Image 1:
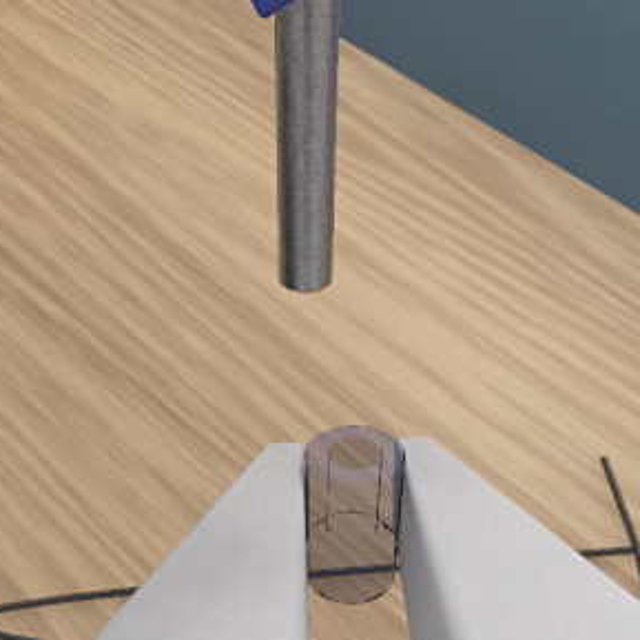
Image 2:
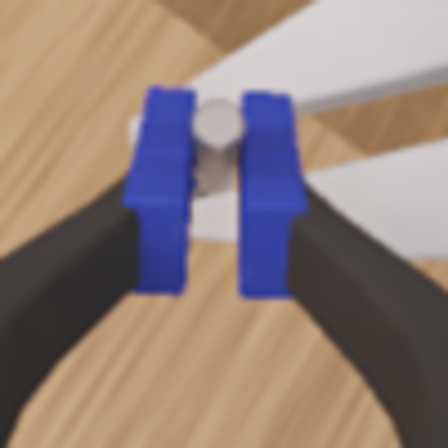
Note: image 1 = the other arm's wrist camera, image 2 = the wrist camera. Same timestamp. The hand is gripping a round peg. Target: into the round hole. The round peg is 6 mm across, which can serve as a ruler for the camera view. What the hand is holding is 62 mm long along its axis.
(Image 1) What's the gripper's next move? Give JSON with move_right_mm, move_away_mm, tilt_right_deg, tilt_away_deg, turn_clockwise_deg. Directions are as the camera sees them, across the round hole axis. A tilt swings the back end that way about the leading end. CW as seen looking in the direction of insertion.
{"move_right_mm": 6.4, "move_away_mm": 3.5, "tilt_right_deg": 0, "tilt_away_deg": -2, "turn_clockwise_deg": 0}
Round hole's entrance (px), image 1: [355, 452]
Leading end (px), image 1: [305, 283]
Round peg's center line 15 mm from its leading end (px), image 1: [306, 140]
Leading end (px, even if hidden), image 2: [216, 179]
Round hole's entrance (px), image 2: [188, 163]
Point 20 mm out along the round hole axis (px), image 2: [189, 150]
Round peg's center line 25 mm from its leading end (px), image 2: [216, 161]
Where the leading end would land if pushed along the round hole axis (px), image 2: [211, 192]
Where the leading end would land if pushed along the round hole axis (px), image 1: [306, 467]

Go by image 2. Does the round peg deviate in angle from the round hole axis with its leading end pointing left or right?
Right

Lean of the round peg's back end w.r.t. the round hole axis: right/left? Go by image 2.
Left
